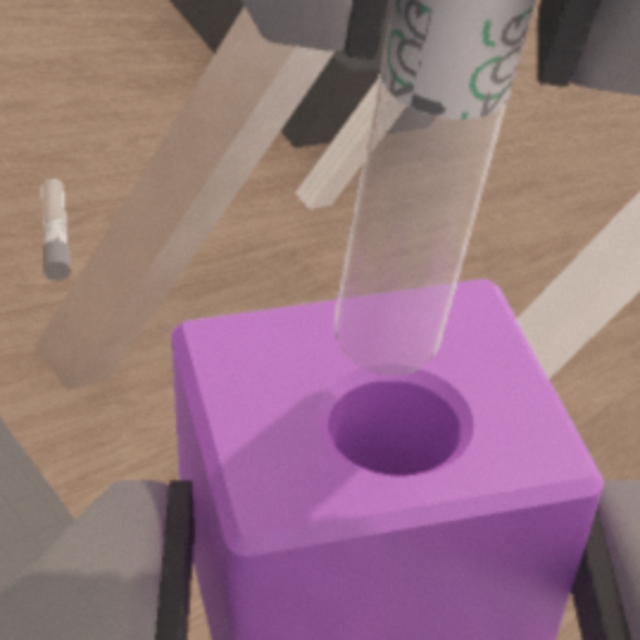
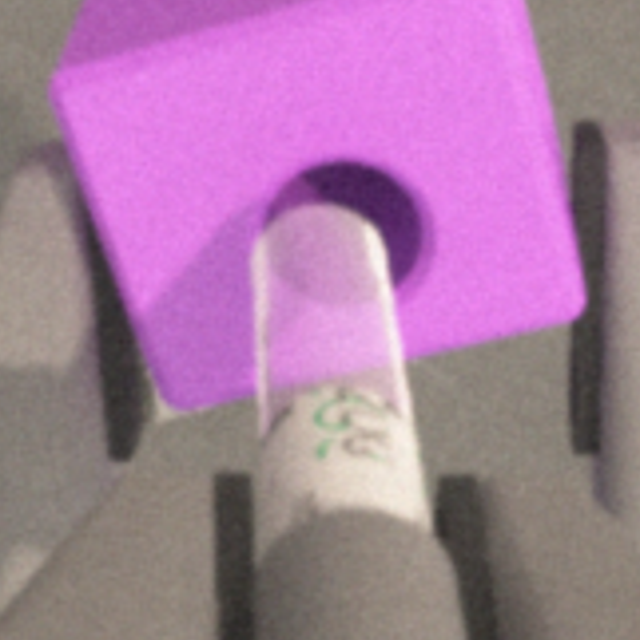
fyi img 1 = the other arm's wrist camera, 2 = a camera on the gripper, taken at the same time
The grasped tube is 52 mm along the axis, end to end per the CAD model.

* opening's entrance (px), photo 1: [395, 418]
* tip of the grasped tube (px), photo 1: [384, 340]
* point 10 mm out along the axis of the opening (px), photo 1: [405, 333]
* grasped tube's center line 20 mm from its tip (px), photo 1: [429, 146]
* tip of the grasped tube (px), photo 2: [317, 257]
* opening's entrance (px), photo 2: [341, 240]
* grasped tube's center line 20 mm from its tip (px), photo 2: [333, 405]
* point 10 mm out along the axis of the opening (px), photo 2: [337, 301]
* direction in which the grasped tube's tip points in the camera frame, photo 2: [0.01, -0.54, 0.84]
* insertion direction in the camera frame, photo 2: [0.09, -0.51, 0.85]
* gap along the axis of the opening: 7.3 mm
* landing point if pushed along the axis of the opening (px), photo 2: [321, 215]
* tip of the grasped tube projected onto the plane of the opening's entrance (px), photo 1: [378, 401]

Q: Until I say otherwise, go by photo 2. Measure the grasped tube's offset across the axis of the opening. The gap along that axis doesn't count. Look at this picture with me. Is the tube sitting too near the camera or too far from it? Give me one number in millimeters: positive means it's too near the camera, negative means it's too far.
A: +2.0 mm

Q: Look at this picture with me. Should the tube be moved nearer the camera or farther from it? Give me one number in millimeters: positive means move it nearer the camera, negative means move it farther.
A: -2.0 mm

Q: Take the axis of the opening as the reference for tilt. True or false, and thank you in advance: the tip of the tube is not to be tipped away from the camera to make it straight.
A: False

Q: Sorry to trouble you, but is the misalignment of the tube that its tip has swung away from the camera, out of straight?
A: No

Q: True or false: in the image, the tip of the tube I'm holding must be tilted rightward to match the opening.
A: True

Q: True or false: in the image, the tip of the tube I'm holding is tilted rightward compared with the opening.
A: False

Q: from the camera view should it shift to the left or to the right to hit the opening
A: to the right

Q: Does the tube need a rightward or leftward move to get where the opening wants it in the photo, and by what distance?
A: Rightward, 1.6 mm
